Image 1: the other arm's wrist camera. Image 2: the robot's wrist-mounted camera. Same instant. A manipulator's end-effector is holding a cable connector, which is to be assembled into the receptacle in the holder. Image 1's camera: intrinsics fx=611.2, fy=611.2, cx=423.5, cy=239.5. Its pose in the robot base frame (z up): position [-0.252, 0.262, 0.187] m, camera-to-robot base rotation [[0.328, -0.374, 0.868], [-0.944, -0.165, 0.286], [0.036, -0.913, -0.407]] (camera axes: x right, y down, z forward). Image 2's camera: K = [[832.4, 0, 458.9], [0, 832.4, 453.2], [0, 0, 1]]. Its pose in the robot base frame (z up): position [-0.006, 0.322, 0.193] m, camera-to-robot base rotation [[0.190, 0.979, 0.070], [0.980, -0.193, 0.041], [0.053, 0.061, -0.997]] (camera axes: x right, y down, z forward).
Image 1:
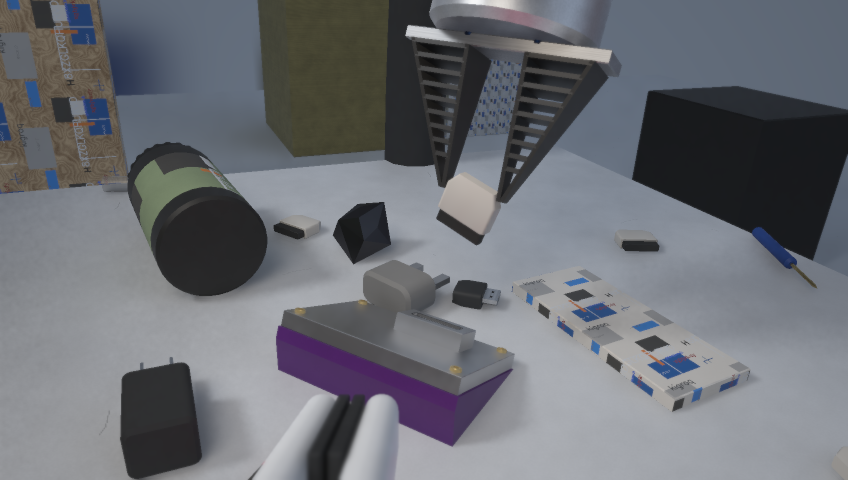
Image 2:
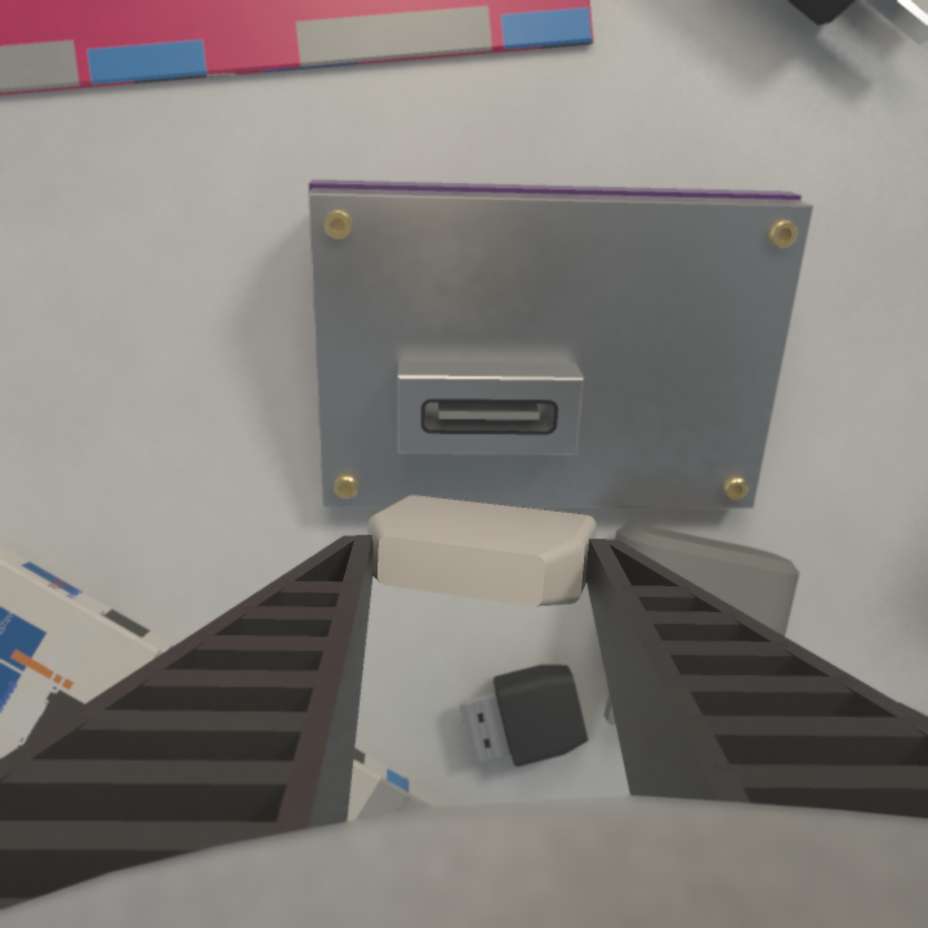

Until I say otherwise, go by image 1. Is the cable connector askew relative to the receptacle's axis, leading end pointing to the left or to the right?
Left
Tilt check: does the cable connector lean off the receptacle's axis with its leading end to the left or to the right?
Left
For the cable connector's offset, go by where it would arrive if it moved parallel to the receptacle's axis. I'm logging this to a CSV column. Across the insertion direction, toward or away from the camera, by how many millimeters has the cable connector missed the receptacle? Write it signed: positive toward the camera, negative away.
2
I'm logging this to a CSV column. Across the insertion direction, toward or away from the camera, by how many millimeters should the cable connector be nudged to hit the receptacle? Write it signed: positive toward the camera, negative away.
-2
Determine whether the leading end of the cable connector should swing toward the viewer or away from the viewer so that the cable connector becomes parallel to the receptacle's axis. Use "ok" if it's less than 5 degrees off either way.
Toward
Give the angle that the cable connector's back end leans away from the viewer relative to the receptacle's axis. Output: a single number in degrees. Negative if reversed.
-22
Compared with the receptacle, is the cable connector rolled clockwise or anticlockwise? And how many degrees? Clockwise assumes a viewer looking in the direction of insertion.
0 degrees
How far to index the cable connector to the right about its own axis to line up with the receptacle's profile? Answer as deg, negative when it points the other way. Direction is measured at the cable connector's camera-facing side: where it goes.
0
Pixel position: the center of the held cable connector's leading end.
(458, 230)
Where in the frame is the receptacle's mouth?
(436, 320)
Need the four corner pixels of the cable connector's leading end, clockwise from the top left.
(435, 218), (440, 216), (481, 243), (476, 246)
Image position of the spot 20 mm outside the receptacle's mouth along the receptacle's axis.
(445, 282)
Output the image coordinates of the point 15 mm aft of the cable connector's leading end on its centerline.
(469, 205)
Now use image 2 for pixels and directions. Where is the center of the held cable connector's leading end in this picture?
(506, 523)
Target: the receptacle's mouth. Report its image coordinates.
(489, 416)
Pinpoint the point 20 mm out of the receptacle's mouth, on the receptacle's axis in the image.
(498, 458)
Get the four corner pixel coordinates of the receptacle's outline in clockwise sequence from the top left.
(425, 402), (554, 403), (552, 431), (424, 429)
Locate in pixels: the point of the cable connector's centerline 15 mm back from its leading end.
(482, 546)
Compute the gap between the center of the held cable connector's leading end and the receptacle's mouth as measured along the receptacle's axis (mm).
47
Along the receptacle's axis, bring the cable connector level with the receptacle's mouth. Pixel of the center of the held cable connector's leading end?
(483, 409)
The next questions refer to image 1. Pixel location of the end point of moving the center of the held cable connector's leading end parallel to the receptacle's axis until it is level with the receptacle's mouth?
(437, 322)
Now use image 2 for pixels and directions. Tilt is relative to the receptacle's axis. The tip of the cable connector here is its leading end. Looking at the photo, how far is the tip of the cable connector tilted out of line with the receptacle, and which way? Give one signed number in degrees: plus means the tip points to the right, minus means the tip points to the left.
14°
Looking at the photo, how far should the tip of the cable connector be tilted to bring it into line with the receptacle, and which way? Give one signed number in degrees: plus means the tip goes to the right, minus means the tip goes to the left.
-14°
